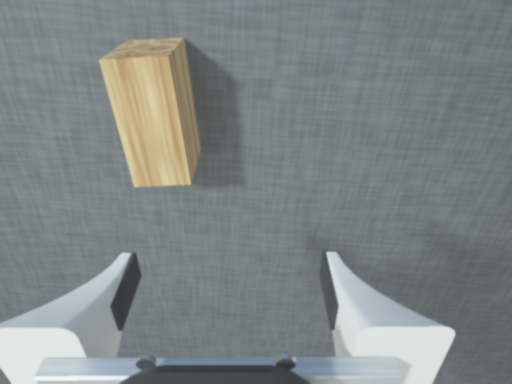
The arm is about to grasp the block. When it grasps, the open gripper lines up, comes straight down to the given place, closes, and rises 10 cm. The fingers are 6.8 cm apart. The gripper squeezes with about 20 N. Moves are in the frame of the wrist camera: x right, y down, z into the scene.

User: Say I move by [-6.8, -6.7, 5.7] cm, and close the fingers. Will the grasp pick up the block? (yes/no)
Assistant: no

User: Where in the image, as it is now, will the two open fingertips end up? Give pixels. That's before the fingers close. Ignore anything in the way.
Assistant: [46, 116] and [174, 115]
